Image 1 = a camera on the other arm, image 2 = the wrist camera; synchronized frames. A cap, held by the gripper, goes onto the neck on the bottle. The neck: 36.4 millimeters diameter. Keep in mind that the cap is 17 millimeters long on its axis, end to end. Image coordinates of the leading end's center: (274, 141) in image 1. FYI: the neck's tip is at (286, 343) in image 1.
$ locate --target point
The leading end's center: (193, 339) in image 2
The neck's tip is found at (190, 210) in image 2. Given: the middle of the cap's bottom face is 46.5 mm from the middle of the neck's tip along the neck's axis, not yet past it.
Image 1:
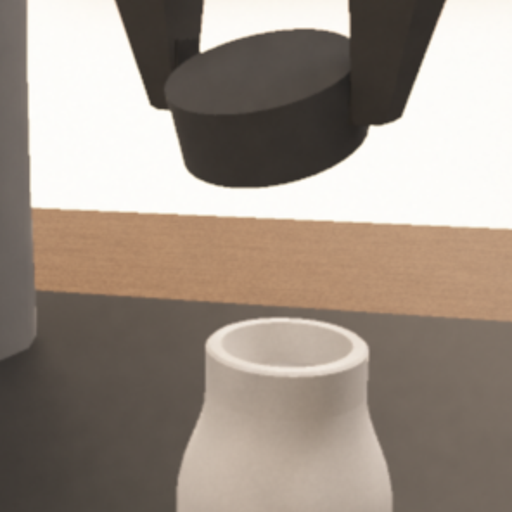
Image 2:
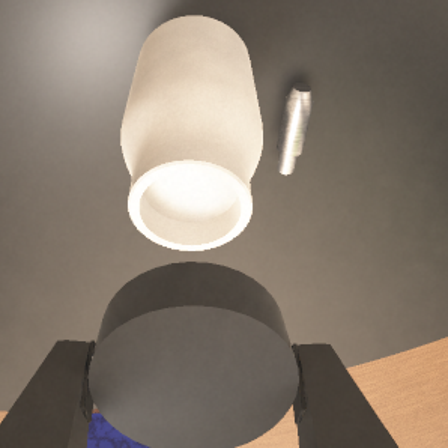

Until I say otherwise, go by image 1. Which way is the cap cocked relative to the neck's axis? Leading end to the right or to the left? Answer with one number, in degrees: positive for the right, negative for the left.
+11
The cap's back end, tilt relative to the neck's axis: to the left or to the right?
Left
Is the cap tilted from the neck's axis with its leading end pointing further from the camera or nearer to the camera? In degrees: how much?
19 degrees further
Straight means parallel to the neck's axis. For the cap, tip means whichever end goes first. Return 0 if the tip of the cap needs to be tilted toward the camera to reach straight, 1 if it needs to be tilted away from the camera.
0
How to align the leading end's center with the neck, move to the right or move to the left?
Right
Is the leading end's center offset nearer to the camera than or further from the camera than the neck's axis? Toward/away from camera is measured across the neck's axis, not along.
Nearer
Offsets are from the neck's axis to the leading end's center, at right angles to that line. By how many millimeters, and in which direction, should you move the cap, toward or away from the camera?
3 mm away from the camera
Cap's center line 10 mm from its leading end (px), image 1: (266, 98)
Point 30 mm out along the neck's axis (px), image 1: (289, 214)
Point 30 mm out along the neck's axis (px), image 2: (188, 293)
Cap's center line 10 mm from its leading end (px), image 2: (193, 368)
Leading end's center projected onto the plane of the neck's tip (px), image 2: (194, 199)
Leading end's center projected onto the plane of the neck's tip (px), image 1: (271, 348)
